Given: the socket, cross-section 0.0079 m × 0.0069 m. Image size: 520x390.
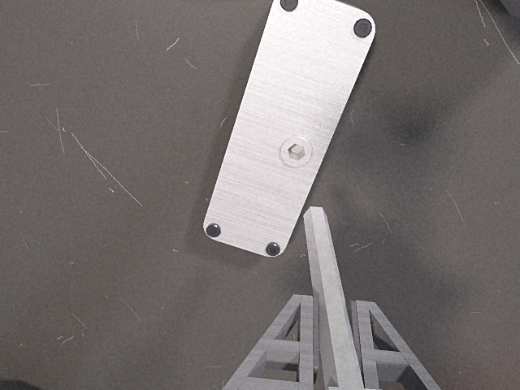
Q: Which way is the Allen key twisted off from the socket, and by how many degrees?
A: Counterclockwise, 15°
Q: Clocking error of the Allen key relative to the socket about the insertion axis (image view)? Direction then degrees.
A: CCW 15 deg
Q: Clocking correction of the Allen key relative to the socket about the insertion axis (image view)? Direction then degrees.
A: CW 15 deg
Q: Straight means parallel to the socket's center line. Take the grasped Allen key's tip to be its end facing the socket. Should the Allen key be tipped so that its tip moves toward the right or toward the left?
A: Its tip should move toward the right.
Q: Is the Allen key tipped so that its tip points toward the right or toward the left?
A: Its tip points toward the left.
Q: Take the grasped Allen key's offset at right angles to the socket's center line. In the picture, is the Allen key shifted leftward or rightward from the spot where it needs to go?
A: It's shifted rightward.
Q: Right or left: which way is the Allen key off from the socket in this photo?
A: It's off to the right.
